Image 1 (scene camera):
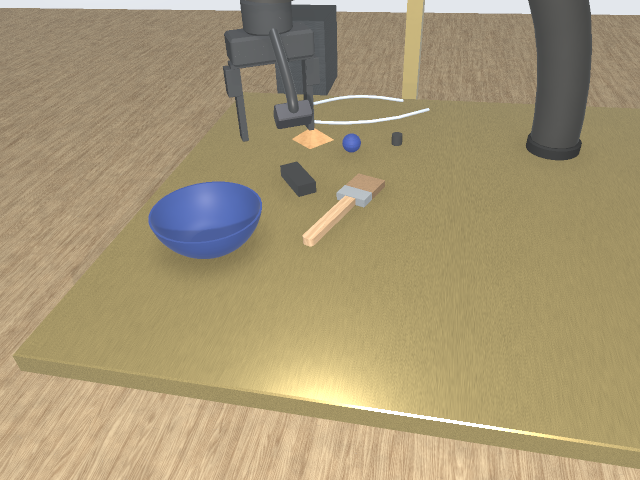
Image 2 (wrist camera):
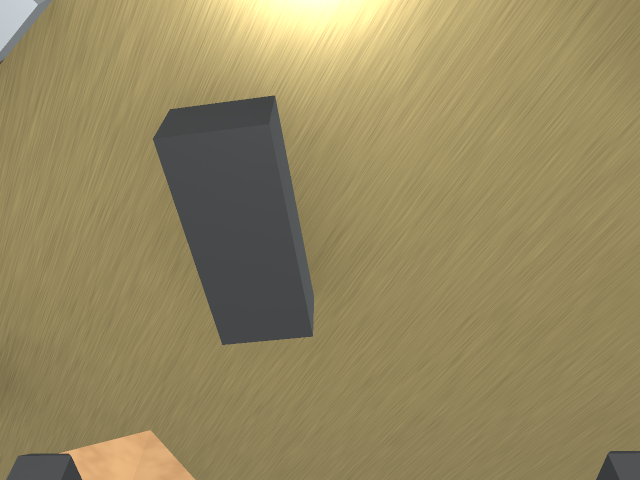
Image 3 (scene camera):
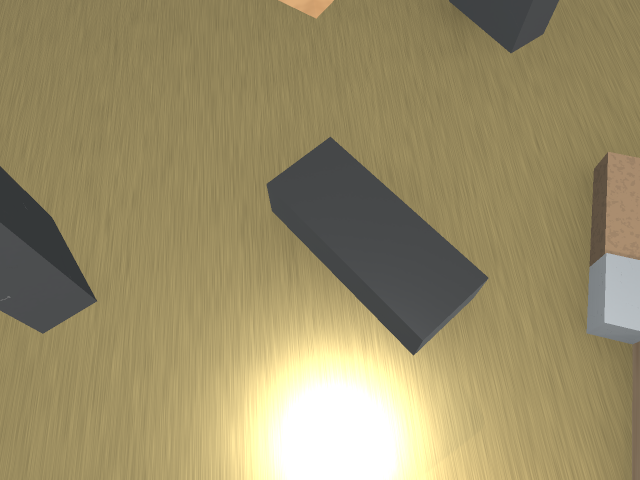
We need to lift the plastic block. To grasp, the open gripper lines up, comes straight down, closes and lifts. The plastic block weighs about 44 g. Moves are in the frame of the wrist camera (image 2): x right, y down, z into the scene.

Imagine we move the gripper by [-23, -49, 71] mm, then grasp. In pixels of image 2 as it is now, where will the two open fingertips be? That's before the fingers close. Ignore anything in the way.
[107, 229] and [407, 225]

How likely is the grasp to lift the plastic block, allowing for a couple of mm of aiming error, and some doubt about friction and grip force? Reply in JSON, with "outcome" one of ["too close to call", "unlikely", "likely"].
{"outcome": "likely"}
